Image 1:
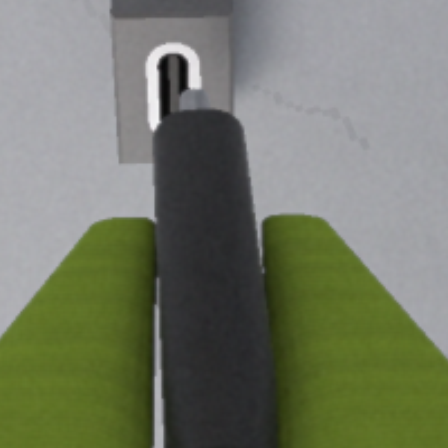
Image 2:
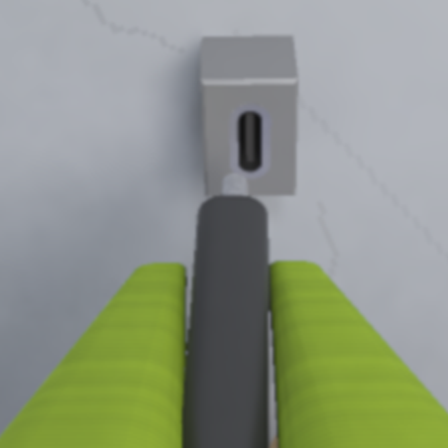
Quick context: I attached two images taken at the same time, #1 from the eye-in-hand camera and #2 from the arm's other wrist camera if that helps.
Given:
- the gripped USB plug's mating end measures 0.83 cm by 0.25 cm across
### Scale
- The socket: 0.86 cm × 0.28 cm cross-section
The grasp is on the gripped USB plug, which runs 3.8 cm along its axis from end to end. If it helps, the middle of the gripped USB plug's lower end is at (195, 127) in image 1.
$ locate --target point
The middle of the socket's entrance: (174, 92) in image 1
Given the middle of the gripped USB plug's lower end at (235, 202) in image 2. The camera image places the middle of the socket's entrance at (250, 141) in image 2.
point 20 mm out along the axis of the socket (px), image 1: (172, 247)
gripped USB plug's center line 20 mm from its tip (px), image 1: (208, 300)
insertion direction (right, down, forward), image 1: [0.00, -0.48, 0.87]
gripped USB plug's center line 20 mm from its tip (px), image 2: (230, 346)
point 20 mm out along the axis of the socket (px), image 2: (256, 268)
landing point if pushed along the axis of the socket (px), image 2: (233, 157)
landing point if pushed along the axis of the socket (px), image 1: (194, 72)

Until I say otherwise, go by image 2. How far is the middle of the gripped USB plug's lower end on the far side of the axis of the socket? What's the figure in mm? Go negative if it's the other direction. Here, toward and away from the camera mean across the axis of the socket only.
2.0

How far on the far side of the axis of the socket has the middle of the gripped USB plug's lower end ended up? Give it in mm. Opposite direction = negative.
2.0

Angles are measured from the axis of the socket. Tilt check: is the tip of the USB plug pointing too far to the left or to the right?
right

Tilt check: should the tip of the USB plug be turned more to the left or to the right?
left

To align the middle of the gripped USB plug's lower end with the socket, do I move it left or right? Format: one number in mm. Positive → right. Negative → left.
1.9

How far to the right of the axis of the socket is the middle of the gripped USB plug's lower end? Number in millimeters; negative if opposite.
-1.9

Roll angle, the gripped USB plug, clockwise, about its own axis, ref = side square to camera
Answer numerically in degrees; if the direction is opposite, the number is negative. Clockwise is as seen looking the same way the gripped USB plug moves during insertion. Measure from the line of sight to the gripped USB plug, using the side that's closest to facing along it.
-2

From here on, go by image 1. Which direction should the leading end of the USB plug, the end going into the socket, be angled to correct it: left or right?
right
